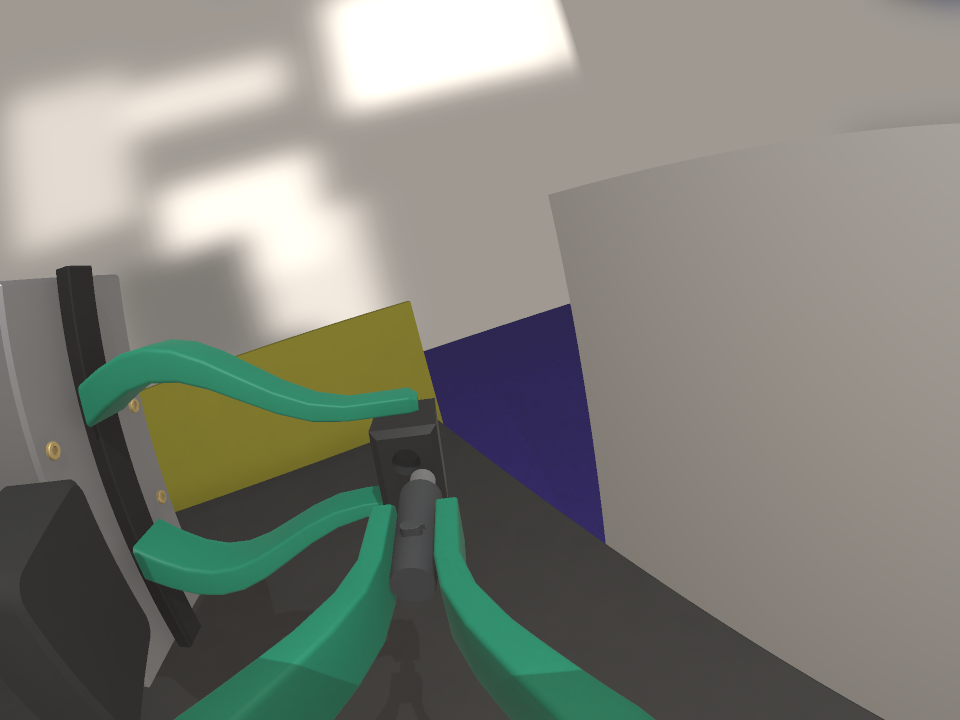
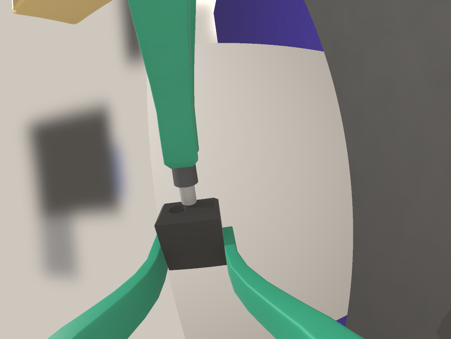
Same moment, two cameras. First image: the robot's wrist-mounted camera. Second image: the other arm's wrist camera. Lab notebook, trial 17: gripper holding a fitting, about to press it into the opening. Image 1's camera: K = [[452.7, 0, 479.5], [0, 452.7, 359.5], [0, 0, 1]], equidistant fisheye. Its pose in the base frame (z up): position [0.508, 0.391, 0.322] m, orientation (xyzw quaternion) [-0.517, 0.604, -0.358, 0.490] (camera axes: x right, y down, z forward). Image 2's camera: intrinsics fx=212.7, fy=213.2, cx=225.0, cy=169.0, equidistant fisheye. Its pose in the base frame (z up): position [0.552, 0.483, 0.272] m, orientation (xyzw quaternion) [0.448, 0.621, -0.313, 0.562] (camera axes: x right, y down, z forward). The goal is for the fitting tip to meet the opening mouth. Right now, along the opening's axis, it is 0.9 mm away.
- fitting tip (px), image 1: (422, 479)
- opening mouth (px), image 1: (406, 462)
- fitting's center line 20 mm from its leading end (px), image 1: (417, 530)
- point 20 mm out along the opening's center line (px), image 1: (401, 506)
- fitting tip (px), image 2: (189, 202)
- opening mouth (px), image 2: (177, 209)
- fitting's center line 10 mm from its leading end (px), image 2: (185, 177)
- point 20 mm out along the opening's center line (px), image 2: (166, 155)
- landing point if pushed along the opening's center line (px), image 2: (189, 204)
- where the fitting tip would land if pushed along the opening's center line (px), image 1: (422, 477)

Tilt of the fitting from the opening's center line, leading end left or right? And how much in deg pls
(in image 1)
2.4 degrees right

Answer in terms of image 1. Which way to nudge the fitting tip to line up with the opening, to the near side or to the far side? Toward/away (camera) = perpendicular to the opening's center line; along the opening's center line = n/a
near side

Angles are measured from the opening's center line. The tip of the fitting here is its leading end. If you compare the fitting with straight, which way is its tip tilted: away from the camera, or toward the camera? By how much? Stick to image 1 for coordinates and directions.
Toward the camera, 2.7 degrees

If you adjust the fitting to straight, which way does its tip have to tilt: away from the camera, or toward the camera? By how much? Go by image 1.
Away from the camera, 2.7 degrees
